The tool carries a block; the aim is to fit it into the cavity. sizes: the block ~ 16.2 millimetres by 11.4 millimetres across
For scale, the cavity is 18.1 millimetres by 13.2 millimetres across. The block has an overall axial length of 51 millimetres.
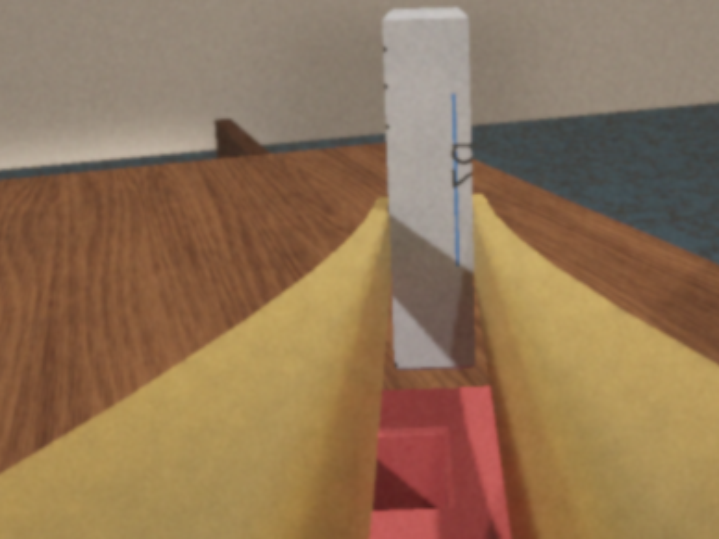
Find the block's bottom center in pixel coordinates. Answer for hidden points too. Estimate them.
[434, 348]
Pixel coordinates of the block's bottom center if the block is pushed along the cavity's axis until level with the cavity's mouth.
[436, 408]
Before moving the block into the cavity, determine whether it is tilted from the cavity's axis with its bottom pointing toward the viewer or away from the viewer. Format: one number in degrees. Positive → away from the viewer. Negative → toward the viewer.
0
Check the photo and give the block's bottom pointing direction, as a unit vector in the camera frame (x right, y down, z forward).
[0.03, 0.99, 0.14]
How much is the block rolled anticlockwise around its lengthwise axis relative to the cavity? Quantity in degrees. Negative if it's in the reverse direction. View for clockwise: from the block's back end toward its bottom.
-1
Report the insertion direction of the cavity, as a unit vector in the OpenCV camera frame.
[0.03, 0.99, 0.14]
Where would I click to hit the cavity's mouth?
[396, 466]
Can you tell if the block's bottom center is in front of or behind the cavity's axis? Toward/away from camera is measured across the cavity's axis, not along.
Behind
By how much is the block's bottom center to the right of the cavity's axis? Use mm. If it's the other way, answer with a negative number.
5.9
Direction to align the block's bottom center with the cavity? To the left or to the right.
Left
